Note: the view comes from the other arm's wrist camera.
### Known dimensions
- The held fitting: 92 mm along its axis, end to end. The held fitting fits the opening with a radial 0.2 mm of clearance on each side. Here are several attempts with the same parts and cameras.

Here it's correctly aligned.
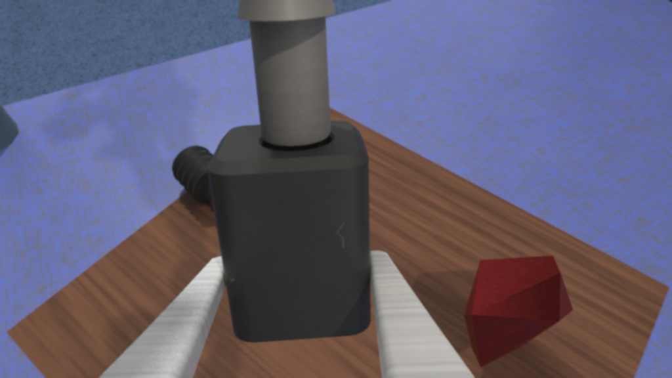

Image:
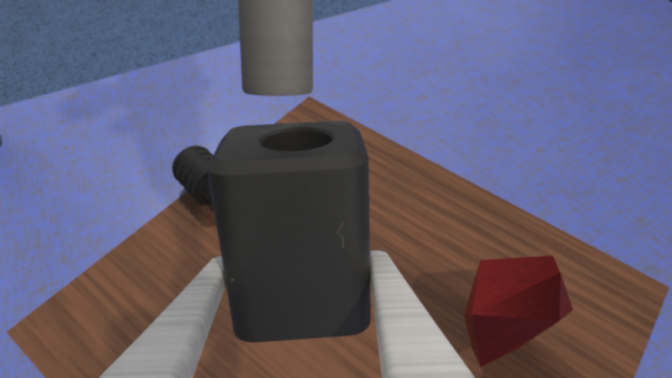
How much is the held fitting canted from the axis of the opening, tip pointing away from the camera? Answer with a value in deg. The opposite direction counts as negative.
-6

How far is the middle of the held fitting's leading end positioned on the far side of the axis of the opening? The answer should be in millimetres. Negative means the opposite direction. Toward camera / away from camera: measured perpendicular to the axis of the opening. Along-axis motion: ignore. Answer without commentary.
2

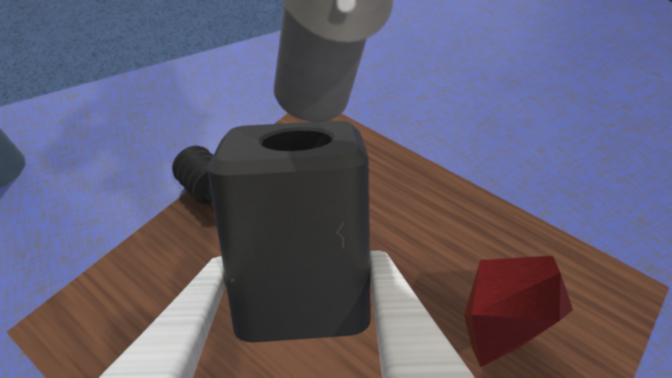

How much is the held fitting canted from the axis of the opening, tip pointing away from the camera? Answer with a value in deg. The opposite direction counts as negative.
30

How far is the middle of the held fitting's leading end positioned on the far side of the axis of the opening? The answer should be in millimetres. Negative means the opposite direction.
-5

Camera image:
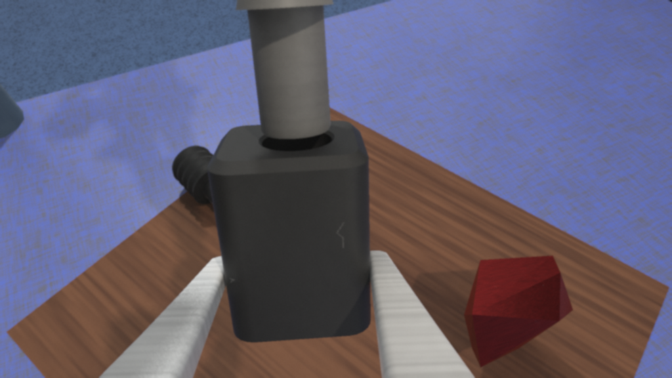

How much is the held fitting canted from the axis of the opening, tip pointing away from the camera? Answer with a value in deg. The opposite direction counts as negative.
-3

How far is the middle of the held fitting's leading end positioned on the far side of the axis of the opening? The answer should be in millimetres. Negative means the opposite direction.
0

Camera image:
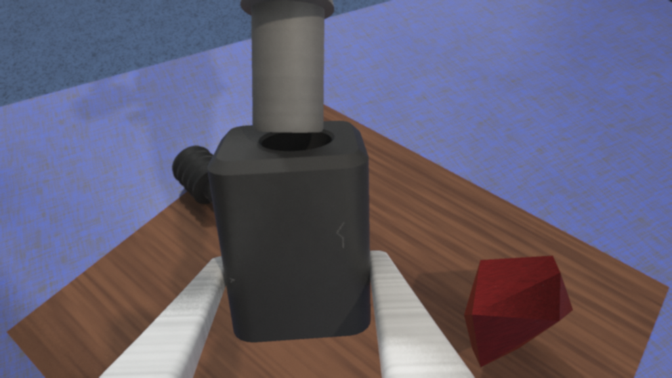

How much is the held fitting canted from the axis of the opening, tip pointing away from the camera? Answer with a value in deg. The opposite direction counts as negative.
-15

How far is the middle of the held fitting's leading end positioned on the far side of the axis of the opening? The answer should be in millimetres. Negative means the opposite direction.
-1

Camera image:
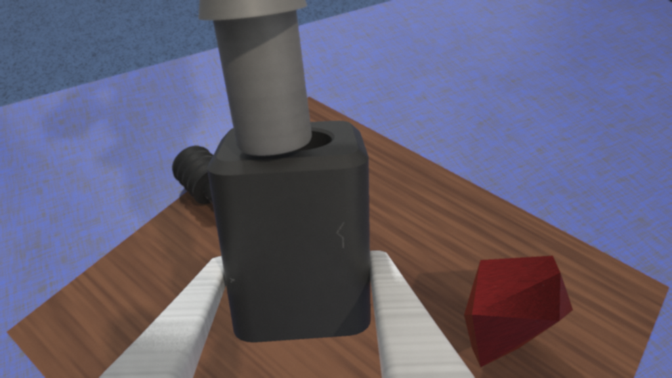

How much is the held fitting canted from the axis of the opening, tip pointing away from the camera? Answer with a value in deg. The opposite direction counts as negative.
-1

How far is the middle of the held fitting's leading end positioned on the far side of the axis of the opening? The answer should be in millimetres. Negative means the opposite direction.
-7
